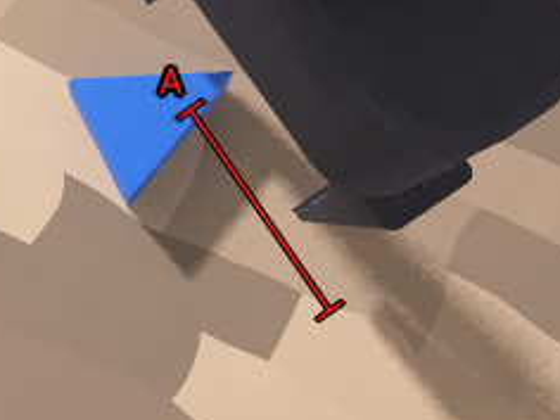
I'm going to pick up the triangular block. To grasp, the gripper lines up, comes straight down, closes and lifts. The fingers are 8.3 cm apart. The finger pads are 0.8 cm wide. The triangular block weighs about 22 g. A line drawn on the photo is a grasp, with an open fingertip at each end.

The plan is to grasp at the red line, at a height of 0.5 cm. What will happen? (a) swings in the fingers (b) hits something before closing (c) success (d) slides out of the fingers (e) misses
b
